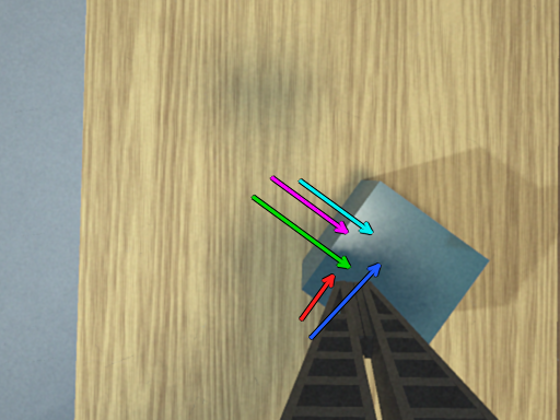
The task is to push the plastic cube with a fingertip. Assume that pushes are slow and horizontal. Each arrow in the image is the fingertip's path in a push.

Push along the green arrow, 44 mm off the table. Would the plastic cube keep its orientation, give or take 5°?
No.
